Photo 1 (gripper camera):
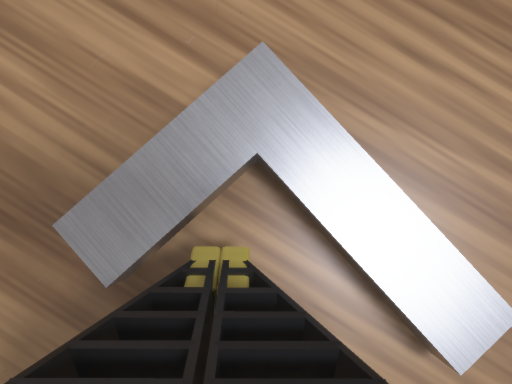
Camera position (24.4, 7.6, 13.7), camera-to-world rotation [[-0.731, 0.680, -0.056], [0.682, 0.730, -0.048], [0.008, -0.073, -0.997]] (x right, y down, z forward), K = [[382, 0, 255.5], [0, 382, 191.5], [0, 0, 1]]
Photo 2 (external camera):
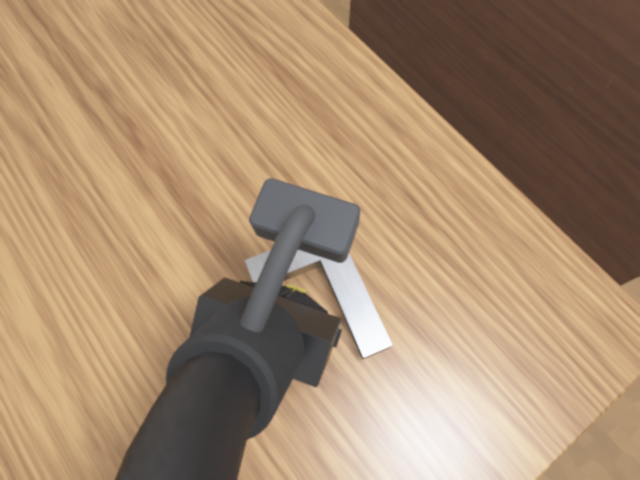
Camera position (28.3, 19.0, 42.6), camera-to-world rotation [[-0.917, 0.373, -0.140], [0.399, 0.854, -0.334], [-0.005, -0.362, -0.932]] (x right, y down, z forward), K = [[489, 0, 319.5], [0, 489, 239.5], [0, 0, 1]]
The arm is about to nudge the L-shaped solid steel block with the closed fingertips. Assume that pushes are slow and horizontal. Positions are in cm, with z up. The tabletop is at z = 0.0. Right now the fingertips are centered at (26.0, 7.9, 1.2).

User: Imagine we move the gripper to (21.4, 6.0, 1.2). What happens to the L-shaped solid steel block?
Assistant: It slides, and turns clockwise by about 10° (seen from above).

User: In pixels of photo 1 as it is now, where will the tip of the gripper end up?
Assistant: (284, 122)

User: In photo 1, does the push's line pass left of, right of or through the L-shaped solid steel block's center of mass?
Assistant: Left of it
